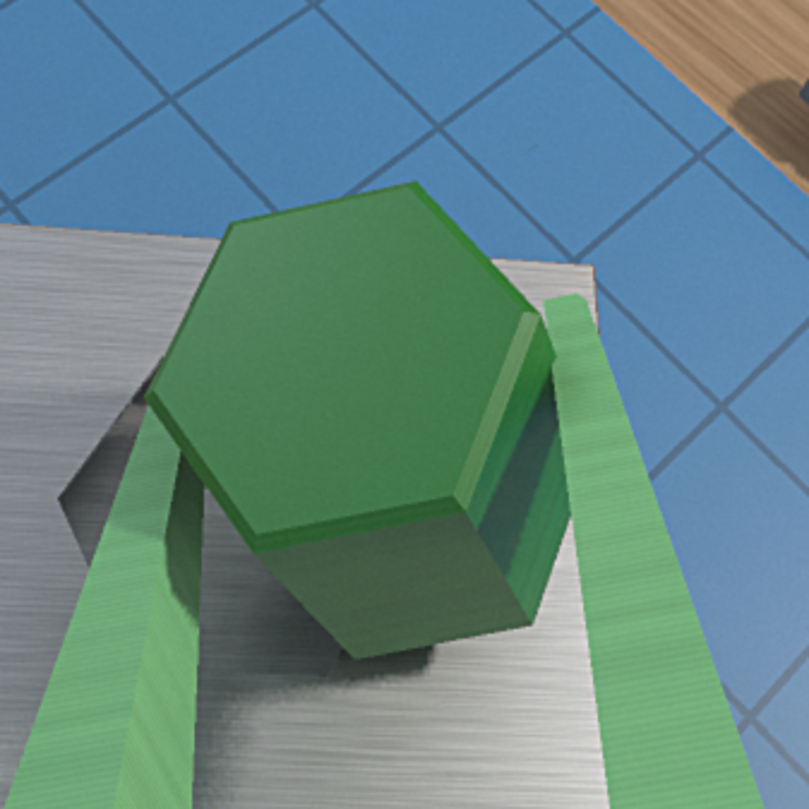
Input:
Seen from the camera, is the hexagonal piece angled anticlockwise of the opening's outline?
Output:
Yes
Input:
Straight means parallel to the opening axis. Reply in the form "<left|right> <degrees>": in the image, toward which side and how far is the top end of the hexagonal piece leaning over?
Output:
left 20
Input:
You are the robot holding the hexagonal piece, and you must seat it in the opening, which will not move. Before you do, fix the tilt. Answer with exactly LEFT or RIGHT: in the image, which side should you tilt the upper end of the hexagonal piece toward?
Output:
RIGHT
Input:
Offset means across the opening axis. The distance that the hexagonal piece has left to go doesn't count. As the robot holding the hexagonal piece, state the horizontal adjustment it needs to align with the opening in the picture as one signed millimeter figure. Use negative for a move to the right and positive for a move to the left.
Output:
+18.5 mm
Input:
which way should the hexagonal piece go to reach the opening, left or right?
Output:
left
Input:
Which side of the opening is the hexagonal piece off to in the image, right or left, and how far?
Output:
Right, 18.5 mm
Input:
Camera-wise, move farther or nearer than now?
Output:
Nearer
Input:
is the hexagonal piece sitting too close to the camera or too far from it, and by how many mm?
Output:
too far from the camera, 6.5 mm
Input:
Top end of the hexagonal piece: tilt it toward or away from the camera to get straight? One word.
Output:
away
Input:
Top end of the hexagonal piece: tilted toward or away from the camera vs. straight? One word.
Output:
toward
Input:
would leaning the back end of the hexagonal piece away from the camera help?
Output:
yes
